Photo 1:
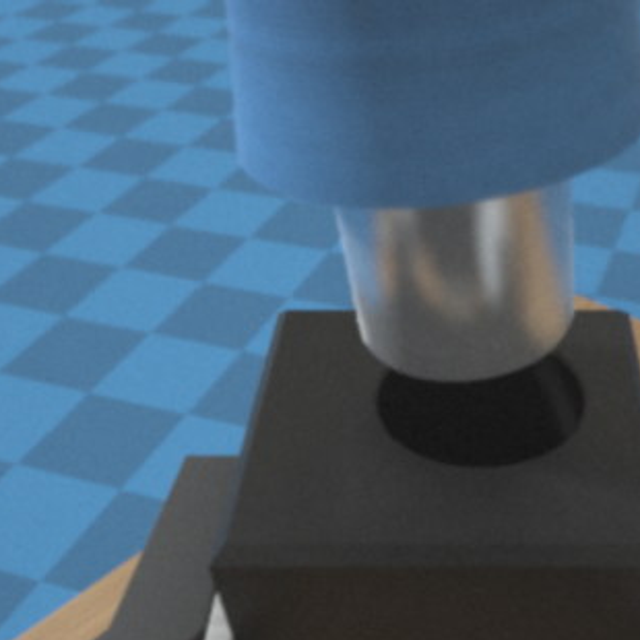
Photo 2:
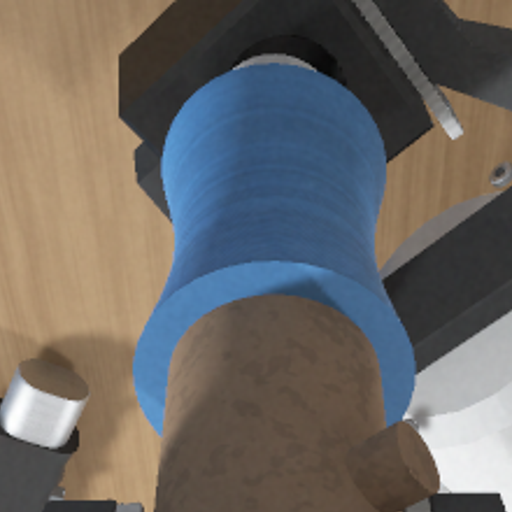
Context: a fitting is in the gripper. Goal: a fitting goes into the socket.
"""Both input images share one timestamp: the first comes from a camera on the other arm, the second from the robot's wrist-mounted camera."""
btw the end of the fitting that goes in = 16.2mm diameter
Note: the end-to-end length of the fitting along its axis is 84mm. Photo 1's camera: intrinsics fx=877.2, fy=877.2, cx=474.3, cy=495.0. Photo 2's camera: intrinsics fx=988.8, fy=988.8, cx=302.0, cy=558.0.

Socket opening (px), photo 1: (480, 393)
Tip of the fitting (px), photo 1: (467, 321)
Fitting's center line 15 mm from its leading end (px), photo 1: (444, 121)
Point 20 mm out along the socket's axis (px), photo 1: (481, 145)
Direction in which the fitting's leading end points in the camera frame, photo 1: [0.09, 0.73, 0.68]
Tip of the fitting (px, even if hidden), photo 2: (274, 115)
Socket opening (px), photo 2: (284, 102)
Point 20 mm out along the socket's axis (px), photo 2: (302, 176)
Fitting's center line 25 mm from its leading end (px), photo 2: (274, 222)
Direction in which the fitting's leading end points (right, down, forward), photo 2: [-0.02, -0.77, 0.64]
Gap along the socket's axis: 6 mm
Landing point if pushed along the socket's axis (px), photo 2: (270, 97)
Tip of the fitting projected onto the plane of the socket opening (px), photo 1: (468, 379)
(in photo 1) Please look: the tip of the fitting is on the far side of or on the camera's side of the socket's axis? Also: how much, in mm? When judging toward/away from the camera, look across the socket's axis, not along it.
2 mm to the far side
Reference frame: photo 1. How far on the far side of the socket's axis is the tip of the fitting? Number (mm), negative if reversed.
2
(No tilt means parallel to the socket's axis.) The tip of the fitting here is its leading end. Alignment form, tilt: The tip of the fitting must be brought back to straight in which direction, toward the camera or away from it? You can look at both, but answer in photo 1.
The tip must be brought back 3° away from the camera.
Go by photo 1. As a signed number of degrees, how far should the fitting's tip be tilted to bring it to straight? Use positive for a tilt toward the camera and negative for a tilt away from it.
-3°
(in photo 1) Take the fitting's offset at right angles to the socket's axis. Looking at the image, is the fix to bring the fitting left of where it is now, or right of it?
The fix is to bring it right.
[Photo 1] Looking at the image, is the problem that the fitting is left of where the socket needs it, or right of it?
It's left of it.
